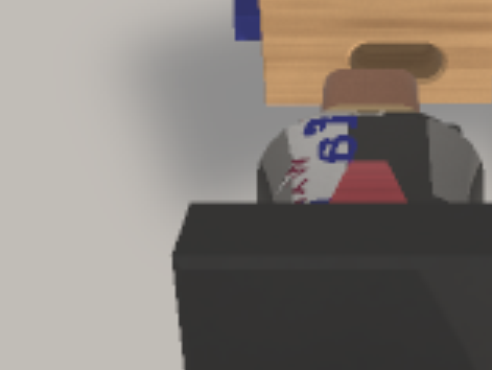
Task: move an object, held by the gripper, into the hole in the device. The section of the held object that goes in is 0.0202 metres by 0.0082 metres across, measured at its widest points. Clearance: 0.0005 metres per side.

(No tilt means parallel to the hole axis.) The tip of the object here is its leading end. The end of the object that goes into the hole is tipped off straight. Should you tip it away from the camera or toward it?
away

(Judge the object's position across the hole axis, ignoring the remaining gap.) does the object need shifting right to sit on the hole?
yes
